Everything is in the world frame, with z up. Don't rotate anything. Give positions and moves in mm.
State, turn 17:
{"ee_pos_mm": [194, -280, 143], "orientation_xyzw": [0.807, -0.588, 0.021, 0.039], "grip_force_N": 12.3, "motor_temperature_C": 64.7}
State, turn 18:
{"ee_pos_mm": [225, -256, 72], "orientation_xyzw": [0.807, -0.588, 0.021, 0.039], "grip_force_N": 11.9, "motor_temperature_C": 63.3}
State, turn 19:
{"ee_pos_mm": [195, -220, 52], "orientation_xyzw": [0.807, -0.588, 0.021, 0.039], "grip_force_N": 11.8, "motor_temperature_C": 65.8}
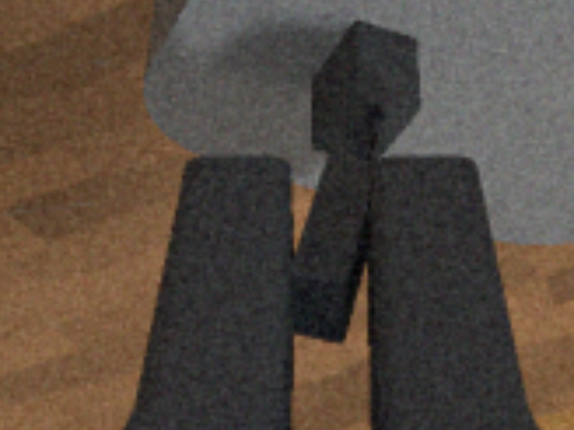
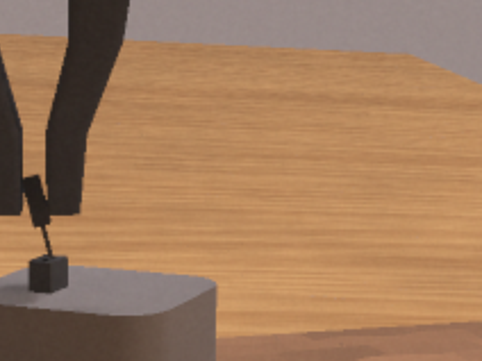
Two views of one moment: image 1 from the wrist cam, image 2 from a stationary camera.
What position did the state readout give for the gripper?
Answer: [195, -220, 52]
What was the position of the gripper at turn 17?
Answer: [194, -280, 143]
